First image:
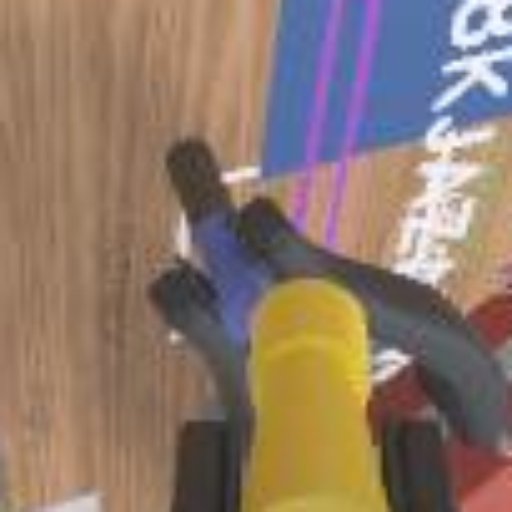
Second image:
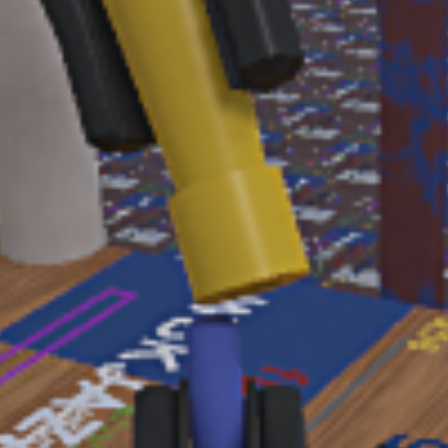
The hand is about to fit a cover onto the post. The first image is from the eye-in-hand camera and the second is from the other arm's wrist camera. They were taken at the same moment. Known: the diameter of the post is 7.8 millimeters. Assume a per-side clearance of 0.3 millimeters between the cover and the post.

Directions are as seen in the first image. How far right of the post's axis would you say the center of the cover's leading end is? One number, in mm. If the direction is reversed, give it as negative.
7.3

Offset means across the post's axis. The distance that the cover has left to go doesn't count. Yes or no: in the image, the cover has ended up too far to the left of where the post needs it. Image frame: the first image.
No

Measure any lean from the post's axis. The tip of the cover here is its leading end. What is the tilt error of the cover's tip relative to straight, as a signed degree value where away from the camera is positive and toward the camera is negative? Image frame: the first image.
-3°

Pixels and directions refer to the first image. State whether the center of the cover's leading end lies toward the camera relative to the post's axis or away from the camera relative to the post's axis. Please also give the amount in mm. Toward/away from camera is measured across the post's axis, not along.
Away, 2.8 mm

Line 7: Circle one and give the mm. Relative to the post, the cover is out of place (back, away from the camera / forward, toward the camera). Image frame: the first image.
Back, away from the camera, 2.8 mm
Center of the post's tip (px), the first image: (251, 323)
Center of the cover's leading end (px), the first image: (307, 327)
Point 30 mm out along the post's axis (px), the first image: (288, 421)
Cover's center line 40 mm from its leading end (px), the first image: (313, 499)
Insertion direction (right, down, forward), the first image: [-0.20, -0.42, 0.89]
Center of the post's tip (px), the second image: (209, 314)
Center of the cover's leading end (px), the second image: (253, 289)
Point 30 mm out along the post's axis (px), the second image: (195, 111)
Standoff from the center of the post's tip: 2.8 mm
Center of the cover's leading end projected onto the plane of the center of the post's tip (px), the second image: (254, 308)
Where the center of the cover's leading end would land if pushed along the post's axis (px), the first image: (304, 319)

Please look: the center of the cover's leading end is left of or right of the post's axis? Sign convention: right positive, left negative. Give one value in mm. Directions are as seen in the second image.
6.4

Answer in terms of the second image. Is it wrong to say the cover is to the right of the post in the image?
No

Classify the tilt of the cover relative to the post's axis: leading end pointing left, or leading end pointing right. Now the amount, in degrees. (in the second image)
Right, 12 degrees

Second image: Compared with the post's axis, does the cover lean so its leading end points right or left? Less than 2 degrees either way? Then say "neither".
Right
